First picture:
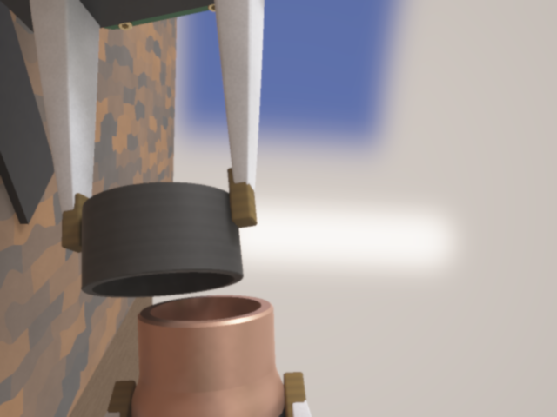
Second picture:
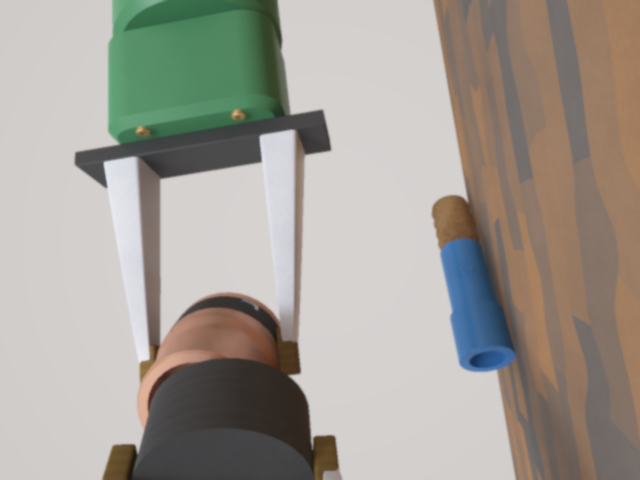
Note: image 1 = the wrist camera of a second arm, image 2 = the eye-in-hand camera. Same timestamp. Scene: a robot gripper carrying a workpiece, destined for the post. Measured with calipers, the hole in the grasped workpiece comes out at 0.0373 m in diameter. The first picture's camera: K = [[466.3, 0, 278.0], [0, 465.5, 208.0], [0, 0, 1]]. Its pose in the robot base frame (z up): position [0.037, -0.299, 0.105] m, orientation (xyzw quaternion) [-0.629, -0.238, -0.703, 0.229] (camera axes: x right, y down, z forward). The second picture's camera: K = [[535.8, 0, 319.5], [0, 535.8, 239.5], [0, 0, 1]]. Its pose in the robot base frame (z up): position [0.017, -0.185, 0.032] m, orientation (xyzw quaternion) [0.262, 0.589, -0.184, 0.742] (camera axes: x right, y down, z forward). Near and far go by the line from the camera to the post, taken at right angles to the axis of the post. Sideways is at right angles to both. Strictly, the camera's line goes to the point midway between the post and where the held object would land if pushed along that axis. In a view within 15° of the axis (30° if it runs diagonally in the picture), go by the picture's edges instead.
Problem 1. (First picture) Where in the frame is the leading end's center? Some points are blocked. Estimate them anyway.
[165, 285]
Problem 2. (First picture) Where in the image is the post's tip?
[206, 307]
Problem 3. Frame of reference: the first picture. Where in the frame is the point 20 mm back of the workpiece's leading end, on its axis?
[162, 215]
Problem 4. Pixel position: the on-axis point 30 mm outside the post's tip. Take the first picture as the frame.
[203, 198]
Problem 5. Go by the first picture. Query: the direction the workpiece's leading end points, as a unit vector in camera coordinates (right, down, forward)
[0.11, 0.95, -0.29]
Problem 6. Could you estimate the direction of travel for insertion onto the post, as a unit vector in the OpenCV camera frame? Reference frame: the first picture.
[0.03, 1.00, 0.01]
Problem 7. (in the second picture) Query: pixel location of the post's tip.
[199, 410]
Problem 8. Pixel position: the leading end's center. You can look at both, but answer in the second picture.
[231, 415]
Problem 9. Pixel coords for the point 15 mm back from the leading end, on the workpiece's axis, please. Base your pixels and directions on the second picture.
[226, 464]
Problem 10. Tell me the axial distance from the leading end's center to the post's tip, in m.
0.0066 m
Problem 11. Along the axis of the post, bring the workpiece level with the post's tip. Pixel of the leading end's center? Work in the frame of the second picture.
[235, 402]
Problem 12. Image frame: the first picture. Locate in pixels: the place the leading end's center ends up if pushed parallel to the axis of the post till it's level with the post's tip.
[166, 309]
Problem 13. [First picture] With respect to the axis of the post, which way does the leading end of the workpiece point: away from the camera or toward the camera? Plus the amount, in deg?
Toward, 17.9°
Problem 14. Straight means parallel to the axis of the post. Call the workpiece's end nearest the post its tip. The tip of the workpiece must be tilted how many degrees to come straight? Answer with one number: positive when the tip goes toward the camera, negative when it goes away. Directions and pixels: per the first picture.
-17.9°
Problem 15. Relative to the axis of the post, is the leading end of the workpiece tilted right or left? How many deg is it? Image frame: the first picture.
Right, 1.2°
